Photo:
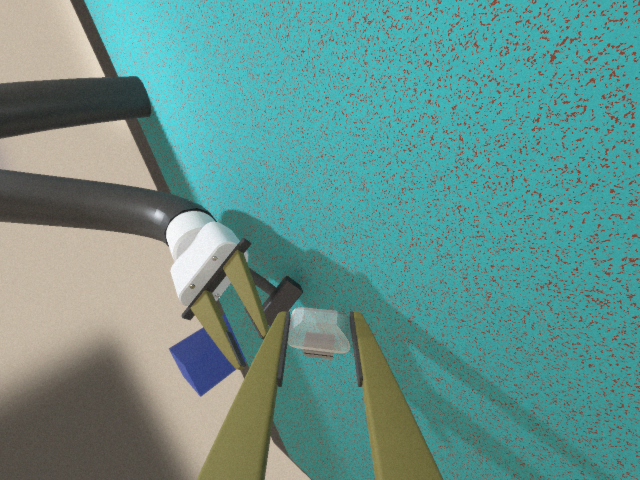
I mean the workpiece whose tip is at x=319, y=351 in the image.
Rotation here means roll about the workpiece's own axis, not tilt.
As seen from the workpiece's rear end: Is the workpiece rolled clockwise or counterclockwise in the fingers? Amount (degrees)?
7° clockwise
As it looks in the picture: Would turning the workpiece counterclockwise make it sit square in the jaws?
Yes
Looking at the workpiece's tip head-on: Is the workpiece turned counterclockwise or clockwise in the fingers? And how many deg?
7° counterclockwise
